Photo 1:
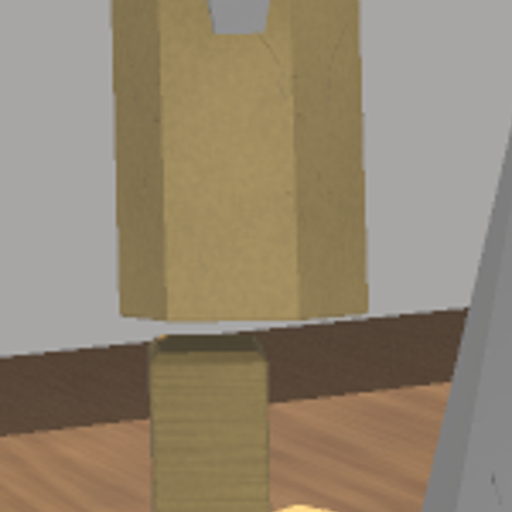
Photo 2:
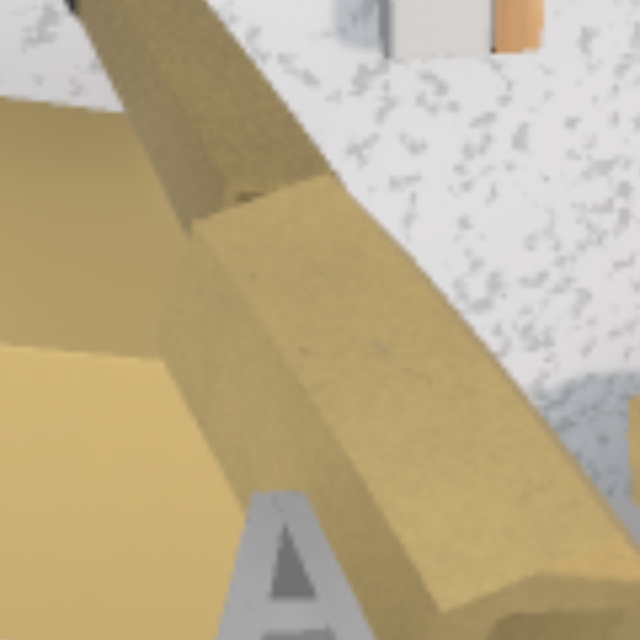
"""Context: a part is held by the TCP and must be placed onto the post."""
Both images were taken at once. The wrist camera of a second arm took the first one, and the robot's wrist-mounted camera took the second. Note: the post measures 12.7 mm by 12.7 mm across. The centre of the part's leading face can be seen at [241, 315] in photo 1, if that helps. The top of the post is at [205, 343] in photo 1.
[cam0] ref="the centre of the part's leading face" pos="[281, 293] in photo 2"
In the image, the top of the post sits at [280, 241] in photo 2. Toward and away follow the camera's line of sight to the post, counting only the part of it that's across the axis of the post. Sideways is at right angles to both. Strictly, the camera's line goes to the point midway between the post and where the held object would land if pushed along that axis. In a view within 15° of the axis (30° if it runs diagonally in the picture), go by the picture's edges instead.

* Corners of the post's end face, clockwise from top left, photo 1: [156, 335], [251, 333], [258, 351], [158, 352]
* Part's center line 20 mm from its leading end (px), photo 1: [236, 136]
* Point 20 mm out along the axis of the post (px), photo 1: [201, 164]
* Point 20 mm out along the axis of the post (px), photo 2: [346, 363]
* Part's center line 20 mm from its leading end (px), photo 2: [370, 422]
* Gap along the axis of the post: 3.0 mm
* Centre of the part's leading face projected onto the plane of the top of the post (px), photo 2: [272, 276]
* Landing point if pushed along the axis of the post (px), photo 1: [242, 342]
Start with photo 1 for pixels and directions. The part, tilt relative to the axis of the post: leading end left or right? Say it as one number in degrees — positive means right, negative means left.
0
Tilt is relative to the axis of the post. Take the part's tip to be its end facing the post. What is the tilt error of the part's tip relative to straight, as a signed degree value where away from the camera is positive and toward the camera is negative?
-7°
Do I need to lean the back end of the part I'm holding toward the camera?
Yes.
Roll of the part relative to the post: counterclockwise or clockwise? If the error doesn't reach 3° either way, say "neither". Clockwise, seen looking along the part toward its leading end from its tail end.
Clockwise
